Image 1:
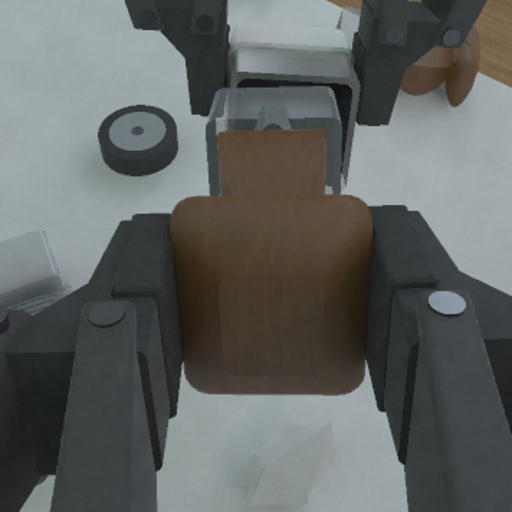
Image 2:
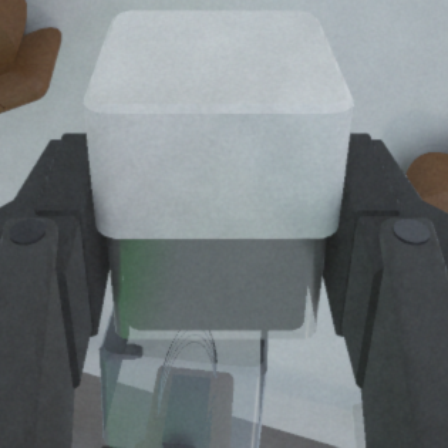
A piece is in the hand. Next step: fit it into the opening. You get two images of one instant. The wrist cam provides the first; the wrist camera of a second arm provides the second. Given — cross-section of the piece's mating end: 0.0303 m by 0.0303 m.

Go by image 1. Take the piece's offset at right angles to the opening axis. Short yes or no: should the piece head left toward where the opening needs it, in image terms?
No
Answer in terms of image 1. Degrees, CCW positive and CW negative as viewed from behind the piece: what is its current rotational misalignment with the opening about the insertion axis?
5.3°
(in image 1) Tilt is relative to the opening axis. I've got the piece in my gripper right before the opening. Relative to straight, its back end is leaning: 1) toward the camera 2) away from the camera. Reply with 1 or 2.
1
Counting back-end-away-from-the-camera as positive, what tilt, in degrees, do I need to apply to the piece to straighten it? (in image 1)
2.3 degrees
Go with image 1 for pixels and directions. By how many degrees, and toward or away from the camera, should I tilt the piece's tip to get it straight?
2.3 degrees, toward the camera.
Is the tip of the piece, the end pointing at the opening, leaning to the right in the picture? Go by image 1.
Yes
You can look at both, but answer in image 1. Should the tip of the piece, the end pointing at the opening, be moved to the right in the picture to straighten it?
No
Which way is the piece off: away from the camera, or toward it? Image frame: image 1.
toward
